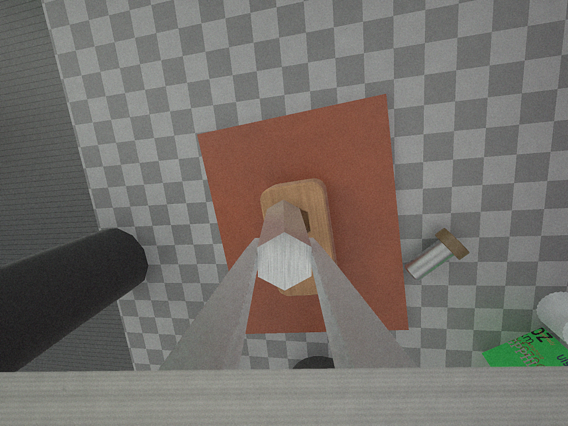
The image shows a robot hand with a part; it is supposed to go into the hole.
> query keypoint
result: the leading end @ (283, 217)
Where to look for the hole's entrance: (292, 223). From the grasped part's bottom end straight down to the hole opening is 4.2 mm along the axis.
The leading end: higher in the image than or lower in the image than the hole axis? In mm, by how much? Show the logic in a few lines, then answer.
Leading end at (283, 217), hole at (292, 223)
Gap along the axis ≈ 4.2 mm
Pushed straight in, it lands at (284, 216)
Its miss has a component of 6.8 px toward the top of the picture
Scale that way ≈ 1.22 px/mm
Offset = 6.8 / 1.22 = 5.6 mm
So: 5.6 mm higher
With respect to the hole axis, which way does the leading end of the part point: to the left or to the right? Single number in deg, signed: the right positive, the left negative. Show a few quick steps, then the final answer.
Leading end at (283, 217)
50 mm back along its center line: (283, 237)
If it were straight, that would be at (266, 238)
The difference has a component of 16.9 px to the right
At about 1.63 px/mm, that's 16.9 / 1.63 = 10.4 mm
Its tail end leans asin(10.4 / 50) = 12° that way, so its leading end points to the left
So: -12
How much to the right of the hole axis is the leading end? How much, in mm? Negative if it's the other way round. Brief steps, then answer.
Leading end at (283, 217), hole at (292, 223)
Gap along the axis ≈ 4.2 mm
Pushed straight in, it lands at (284, 216)
Its miss has a component of 7.8 px to the left
Scale that way ≈ 1.25 px/mm
Offset = 7.8 / 1.25 = 6.2 mm
So: -6.2
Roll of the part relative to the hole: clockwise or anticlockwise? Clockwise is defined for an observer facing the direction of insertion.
clockwise
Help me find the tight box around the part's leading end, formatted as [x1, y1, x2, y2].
[267, 200, 299, 234]
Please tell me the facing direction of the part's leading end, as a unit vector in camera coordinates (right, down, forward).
[-0.01, -0.22, 0.98]
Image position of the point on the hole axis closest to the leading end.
(291, 225)
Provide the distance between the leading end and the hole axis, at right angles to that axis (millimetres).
8.4
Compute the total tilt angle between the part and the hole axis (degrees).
12
